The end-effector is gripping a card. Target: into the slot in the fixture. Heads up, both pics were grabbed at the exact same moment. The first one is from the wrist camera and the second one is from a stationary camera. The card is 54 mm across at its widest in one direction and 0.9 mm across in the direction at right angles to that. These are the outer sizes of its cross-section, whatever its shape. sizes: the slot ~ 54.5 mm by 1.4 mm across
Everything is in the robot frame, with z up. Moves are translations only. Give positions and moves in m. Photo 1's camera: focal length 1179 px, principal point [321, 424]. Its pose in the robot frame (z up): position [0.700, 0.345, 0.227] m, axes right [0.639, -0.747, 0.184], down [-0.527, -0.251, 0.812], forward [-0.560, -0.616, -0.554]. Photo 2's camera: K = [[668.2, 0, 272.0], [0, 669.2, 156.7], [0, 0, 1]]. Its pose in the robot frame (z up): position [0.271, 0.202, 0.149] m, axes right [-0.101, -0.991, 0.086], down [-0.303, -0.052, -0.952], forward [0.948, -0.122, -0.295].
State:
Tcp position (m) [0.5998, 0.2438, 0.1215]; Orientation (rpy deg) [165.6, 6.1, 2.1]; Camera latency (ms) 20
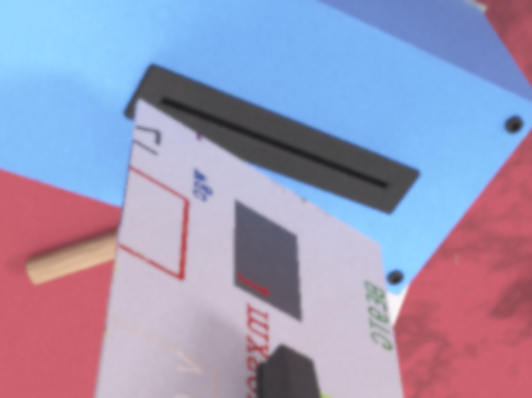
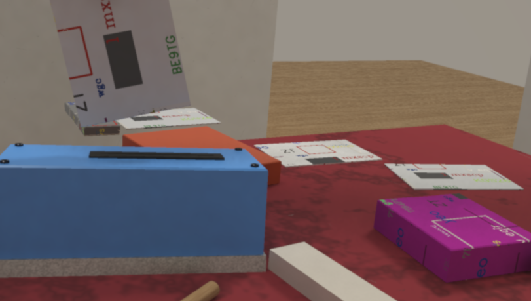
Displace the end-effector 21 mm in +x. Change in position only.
[0.0210, 0.0000, 0.0000]
